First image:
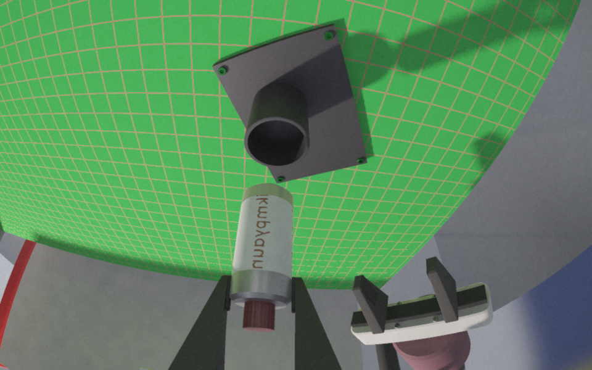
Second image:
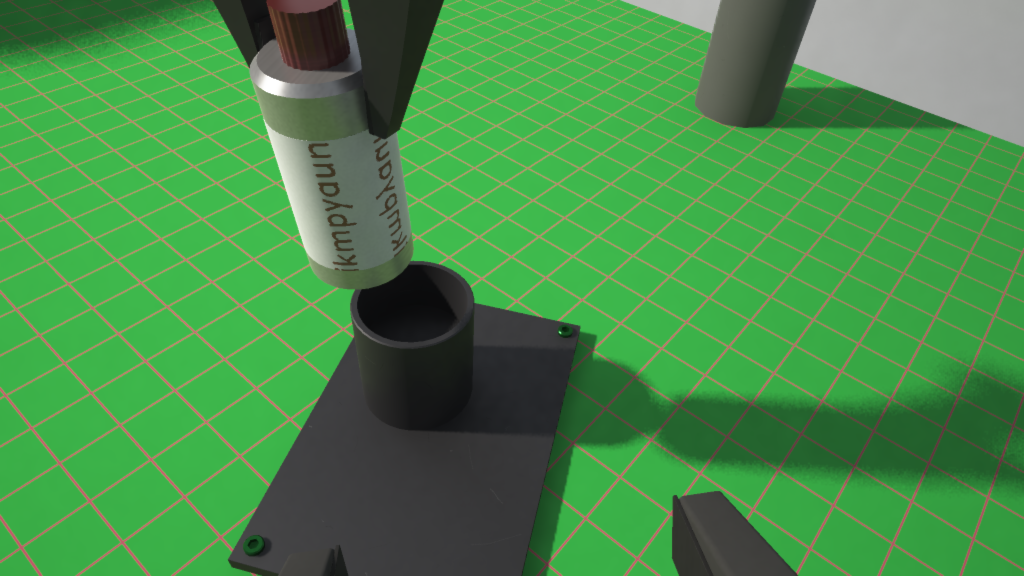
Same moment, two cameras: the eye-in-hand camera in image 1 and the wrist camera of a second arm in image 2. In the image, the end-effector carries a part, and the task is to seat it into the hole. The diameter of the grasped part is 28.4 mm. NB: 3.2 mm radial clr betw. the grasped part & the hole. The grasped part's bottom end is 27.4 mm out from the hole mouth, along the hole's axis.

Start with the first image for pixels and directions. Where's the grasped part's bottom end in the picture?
[268, 196]
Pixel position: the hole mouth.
[276, 144]
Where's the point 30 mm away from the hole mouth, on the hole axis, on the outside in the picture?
[273, 181]
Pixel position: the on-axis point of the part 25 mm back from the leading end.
[264, 236]
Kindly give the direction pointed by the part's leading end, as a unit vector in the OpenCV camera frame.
[0.01, -0.79, 0.61]
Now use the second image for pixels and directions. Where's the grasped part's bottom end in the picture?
[363, 256]
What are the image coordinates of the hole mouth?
[412, 301]
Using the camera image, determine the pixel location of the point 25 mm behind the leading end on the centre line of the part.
[346, 185]
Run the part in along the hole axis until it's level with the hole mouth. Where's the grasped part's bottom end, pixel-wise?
[372, 323]
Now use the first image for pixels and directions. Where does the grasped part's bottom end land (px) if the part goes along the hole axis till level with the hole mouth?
[271, 163]
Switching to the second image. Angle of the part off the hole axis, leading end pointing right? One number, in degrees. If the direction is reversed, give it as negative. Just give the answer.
3.8
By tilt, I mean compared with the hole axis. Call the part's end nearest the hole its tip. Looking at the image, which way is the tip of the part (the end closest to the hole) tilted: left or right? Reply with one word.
right
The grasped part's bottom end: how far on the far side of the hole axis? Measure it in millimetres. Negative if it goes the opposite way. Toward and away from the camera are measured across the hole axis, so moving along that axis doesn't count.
-8
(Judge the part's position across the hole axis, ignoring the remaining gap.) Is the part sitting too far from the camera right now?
No
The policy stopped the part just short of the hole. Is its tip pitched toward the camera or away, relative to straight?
Its tip is pitched away from the camera.
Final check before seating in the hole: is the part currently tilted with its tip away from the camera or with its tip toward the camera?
It is tilted with its tip 2.7° away from the camera.
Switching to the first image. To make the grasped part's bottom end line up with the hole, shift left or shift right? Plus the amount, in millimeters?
Right, 2 mm
